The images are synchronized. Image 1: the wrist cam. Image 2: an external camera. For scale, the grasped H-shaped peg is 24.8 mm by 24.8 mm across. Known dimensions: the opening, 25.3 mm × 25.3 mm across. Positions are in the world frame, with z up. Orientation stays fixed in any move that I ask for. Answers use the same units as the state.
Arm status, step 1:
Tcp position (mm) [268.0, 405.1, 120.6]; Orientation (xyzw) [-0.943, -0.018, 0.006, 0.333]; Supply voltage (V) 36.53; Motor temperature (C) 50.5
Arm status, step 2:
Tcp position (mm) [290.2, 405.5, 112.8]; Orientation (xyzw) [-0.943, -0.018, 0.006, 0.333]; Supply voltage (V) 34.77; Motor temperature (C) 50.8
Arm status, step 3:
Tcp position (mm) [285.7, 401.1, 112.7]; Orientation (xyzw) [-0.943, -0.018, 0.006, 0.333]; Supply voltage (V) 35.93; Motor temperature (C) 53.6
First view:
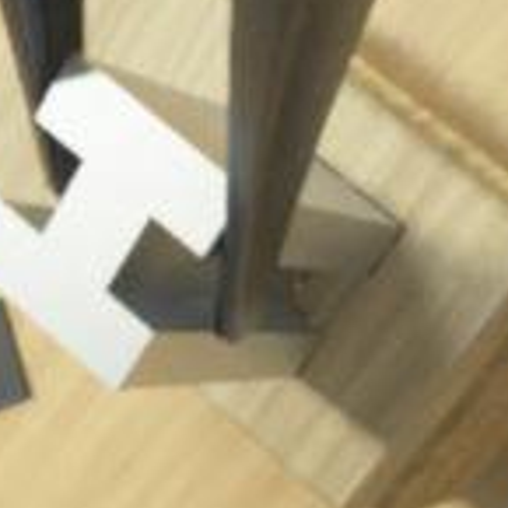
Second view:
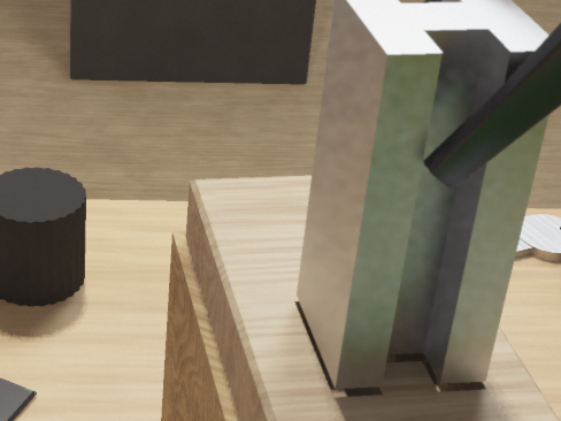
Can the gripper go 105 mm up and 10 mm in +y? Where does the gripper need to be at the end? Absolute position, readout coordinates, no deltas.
[285.7, 411.1, 217.7]

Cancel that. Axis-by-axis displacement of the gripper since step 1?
[17.7, -4.0, -7.9]

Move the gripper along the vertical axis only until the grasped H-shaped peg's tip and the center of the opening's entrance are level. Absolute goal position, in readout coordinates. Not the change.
[285.7, 401.1, 111.2]
